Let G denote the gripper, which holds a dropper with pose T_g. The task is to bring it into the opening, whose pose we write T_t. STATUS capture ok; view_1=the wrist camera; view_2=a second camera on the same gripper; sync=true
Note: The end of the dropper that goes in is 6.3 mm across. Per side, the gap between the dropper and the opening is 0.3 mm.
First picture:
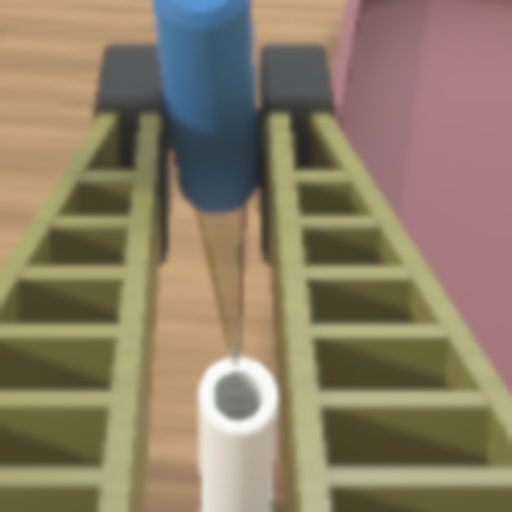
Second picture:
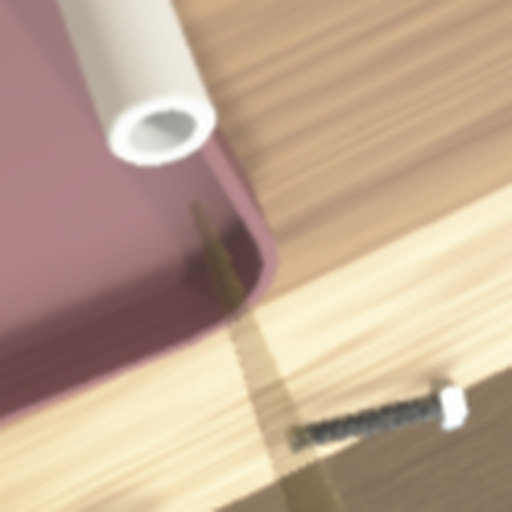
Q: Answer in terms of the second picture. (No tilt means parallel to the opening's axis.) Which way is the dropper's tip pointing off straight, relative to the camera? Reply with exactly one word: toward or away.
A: away
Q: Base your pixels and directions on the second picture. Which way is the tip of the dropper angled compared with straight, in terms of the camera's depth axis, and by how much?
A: Away from the camera, 5°
